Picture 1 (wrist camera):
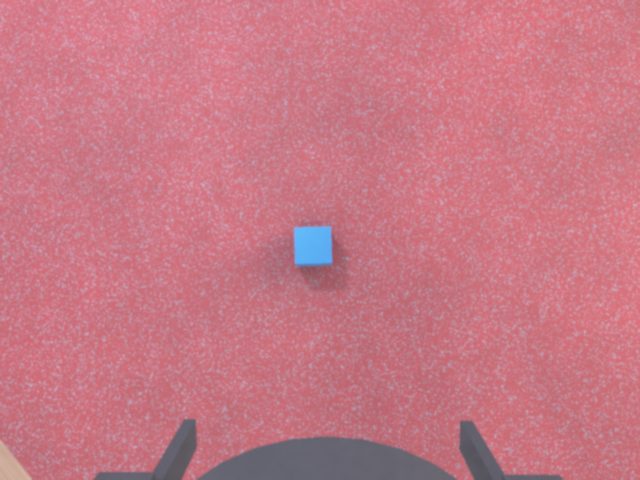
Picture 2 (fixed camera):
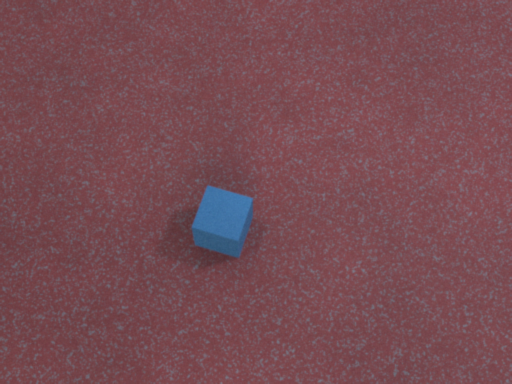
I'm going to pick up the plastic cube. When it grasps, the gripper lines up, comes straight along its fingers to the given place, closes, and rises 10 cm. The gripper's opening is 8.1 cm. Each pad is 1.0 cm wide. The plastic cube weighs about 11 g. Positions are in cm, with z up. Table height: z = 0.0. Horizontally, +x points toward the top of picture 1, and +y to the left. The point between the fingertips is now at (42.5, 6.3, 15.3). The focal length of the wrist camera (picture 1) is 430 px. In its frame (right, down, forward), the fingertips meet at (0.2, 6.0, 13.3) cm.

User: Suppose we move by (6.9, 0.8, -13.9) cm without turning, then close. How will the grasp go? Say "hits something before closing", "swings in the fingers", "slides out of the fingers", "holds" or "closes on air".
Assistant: holds
